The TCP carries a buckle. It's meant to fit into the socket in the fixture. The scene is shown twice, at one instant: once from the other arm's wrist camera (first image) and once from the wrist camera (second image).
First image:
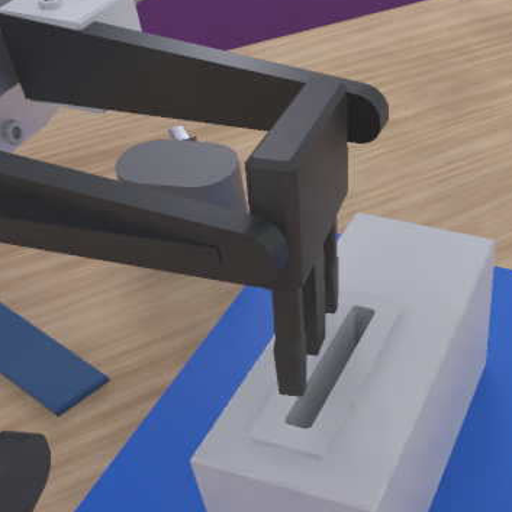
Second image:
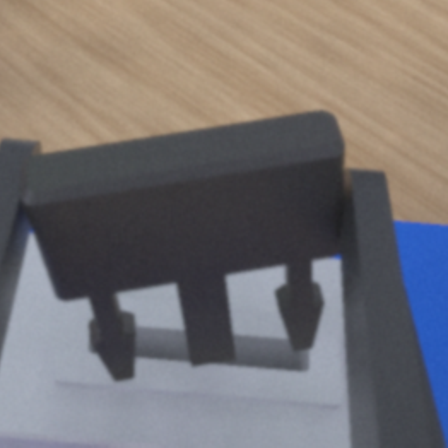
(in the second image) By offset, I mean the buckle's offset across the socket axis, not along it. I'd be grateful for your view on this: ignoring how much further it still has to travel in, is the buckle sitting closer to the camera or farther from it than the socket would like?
closer

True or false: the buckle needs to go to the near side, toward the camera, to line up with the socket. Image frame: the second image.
False

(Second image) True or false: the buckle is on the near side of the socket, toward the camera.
True

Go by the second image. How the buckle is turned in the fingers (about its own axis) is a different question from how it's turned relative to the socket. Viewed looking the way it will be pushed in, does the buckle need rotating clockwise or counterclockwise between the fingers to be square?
clockwise

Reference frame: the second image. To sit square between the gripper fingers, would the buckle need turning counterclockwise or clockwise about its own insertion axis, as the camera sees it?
Clockwise

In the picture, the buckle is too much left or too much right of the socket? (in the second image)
Too much right

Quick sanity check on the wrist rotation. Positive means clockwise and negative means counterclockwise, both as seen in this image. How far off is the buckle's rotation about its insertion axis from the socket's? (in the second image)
-11°

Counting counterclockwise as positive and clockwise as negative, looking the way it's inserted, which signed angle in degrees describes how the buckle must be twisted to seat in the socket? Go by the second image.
-11°

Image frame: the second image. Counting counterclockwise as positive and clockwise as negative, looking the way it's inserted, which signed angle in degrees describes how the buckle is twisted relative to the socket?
11°

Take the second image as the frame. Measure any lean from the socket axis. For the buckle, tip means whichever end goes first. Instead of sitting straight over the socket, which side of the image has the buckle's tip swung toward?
Right

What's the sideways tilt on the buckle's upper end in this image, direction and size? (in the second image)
Left, 9°
